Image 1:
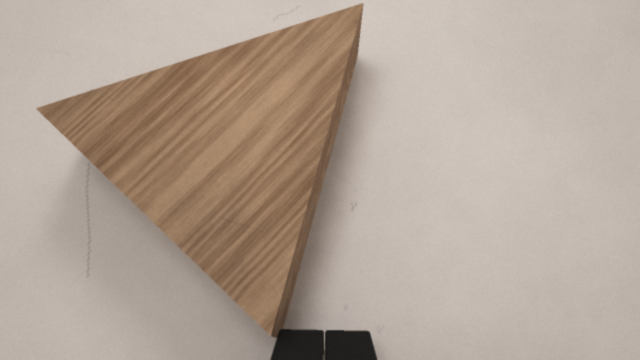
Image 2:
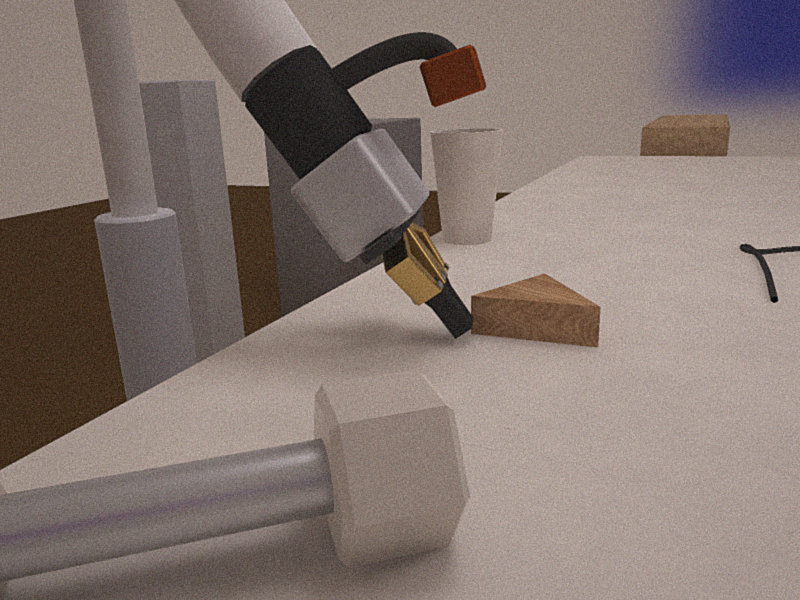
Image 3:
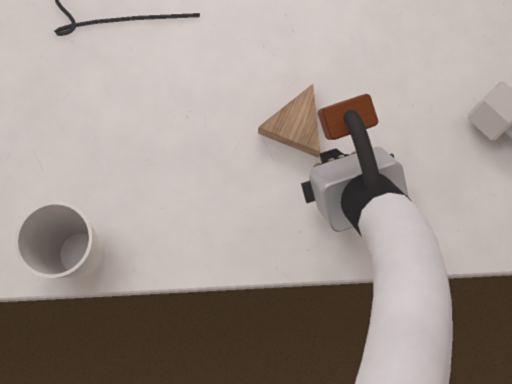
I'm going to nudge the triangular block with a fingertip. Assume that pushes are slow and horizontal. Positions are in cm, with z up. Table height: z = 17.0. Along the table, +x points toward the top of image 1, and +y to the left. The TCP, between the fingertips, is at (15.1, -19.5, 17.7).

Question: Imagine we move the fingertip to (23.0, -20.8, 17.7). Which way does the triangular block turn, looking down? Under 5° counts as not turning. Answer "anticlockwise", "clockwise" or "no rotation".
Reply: no rotation
